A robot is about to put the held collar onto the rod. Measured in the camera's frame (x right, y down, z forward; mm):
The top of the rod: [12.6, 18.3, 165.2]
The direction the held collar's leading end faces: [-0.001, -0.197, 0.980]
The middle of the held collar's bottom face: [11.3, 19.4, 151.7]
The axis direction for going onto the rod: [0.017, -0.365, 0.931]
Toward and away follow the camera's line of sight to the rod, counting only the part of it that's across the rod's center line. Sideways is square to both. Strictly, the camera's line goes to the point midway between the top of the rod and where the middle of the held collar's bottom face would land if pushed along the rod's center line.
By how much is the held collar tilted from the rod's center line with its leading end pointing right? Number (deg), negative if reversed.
-2
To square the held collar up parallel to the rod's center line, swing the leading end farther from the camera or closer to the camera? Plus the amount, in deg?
10 degrees closer
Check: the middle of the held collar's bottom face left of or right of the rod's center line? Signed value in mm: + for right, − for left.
-0.6
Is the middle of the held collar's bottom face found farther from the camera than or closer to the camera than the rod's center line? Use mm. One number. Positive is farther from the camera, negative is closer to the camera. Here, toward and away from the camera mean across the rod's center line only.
-4.0
